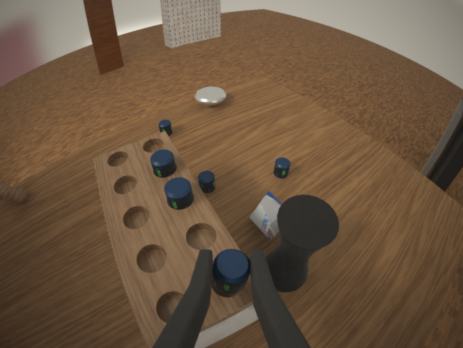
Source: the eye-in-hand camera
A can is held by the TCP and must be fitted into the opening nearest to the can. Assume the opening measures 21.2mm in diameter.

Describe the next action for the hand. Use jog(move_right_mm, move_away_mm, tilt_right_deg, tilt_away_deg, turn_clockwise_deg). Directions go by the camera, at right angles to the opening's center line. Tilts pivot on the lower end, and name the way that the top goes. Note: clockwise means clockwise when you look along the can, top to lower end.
jog(-1.2, 0.4, -4, -2, 0)
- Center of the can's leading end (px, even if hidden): (229, 279)
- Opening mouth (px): (227, 281)
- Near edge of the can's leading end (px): (230, 292)
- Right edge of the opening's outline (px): (245, 280)
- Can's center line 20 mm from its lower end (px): (232, 266)
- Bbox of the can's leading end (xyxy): [216, 267, 242, 292]
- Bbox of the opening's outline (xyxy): [210, 265, 244, 297]
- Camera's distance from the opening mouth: 15.6 cm
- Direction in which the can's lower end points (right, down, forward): [-0.07, 0.71, 0.70]
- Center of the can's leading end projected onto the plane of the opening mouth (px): (229, 281)
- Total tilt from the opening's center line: 5°
